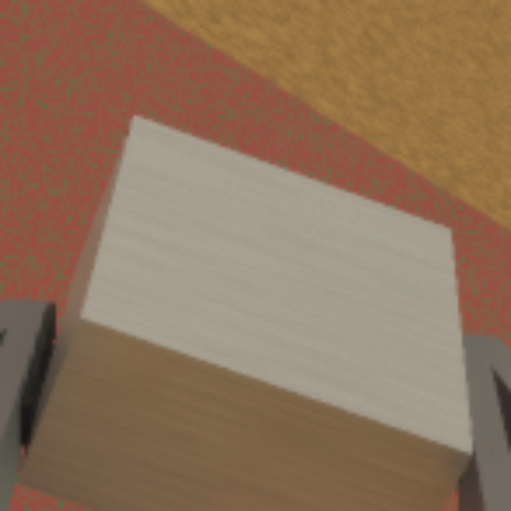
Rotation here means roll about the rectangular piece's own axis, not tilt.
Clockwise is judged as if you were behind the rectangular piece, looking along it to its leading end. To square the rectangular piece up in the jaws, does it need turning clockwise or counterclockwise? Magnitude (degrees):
17° counterclockwise
